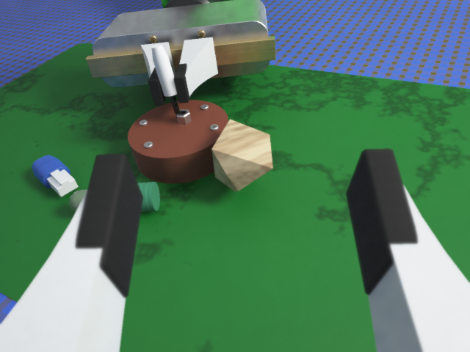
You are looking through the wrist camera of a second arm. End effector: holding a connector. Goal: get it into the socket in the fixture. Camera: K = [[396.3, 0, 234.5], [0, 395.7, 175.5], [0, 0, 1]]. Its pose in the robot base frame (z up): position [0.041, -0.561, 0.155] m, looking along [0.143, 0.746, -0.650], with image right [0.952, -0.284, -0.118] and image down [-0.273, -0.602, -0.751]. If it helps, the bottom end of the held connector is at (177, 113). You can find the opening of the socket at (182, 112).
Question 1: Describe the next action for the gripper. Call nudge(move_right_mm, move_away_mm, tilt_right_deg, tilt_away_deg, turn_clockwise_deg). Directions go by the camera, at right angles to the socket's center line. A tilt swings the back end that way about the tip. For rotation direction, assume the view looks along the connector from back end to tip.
nudge(3.1, 0.3, 3, -6, 0)
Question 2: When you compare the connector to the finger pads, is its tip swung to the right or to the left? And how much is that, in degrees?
right, 4.7°
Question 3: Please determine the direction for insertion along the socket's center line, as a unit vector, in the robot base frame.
[0.00, 0.00, -1.00]
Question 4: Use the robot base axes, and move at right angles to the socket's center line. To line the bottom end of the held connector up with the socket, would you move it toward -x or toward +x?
+x
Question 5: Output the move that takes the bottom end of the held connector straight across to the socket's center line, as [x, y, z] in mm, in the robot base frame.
[3.1, 0.1, 0.0]
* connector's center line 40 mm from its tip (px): (158, 51)
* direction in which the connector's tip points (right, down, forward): [0.20, 0.80, 0.57]
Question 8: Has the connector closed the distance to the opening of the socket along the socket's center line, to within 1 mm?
yes
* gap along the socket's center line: 0.3 mm
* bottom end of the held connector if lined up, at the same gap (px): (182, 112)
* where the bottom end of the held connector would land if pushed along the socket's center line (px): (177, 113)
